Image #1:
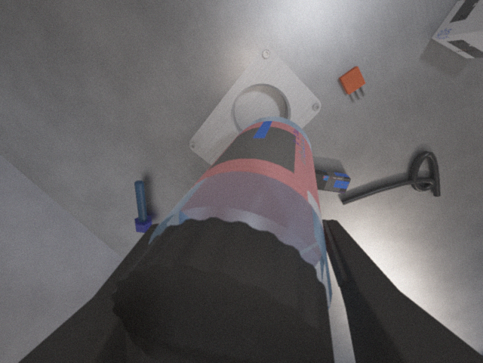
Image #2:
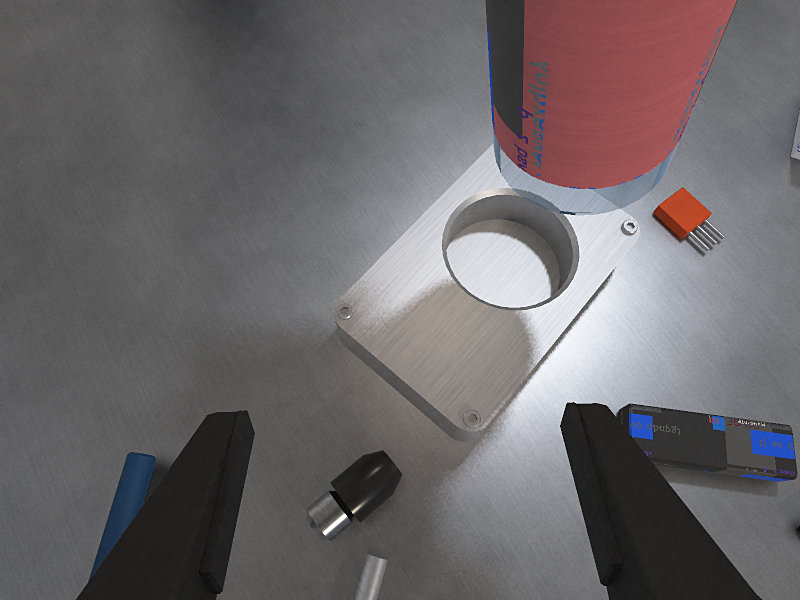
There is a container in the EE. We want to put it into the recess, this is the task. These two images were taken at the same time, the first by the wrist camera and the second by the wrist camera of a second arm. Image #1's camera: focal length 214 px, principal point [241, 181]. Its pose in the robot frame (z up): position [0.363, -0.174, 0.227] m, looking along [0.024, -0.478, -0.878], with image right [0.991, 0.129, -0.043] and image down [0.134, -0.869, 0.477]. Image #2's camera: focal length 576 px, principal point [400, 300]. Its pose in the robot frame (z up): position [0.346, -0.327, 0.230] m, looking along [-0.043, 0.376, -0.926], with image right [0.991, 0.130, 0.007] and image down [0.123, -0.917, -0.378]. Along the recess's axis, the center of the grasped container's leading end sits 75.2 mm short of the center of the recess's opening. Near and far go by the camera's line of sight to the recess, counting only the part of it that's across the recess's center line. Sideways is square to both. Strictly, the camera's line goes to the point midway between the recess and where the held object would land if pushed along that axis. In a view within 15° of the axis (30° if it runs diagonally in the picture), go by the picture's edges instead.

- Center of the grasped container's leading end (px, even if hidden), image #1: [272, 154]
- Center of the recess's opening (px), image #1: [260, 116]
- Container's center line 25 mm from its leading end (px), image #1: [266, 170]
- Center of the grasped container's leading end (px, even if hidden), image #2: [580, 144]
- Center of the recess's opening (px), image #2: [510, 246]
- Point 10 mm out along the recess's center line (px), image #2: [515, 234]
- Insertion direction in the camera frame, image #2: [-0.01, 0.38, 0.93]
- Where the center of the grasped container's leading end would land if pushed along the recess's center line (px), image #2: [524, 263]
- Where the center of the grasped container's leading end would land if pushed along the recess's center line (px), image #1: [265, 124]
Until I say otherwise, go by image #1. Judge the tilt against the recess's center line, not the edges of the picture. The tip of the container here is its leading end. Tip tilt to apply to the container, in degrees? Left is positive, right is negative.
+11°
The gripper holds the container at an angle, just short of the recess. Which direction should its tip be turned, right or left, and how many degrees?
Left, 11 degrees
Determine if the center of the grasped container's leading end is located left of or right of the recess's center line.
Right
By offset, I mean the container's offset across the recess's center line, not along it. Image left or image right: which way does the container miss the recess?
Image right
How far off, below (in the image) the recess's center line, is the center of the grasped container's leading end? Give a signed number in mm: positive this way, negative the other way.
7.6
